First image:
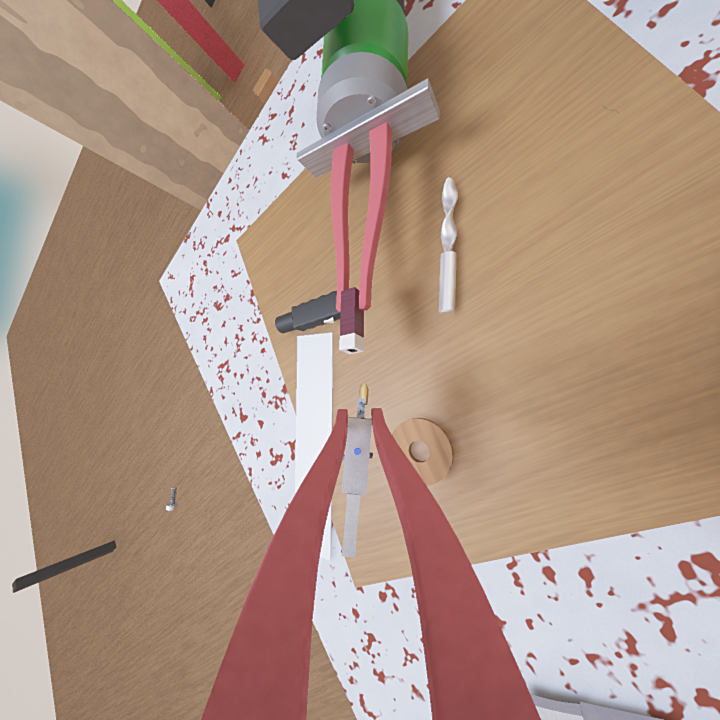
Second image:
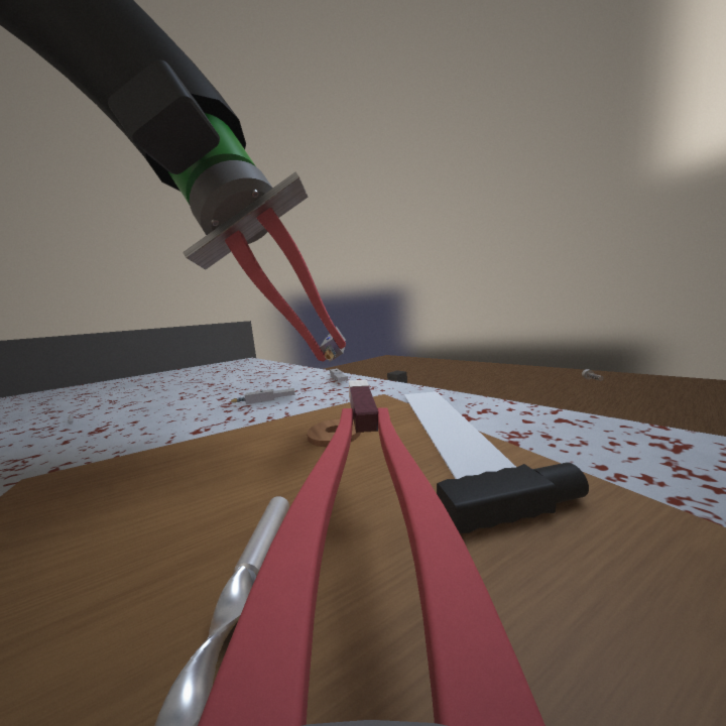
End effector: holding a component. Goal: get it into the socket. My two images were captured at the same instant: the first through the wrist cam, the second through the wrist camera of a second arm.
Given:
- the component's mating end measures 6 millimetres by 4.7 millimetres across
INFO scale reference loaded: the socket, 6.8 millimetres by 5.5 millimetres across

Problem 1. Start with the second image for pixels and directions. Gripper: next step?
Tilt the component's back end 7° left and 4° to the near side, pivoting on its tip. Turn it 33° counterclockwise, as seen from its back end. Move the component 14.3 mm right and 14.9 mm to the far side. Then slide it straight in.
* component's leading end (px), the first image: [363, 383]
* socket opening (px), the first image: [351, 350]
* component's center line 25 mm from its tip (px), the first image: [358, 434]
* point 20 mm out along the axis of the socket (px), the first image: [351, 383]
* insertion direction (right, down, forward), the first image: [0.01, -0.96, 0.27]
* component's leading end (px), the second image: [328, 356]
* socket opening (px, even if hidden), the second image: [357, 388]
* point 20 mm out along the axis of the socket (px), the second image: [354, 376]
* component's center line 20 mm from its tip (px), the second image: [331, 349]
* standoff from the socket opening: 23.6 mm
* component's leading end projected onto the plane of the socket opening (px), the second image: [329, 369]
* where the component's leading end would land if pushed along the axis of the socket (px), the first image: [363, 339]
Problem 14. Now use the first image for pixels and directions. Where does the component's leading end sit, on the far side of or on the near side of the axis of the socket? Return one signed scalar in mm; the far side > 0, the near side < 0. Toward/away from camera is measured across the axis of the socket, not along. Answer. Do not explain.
-19.6
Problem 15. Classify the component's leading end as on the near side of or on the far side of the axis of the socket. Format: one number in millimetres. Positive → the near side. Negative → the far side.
+19.6
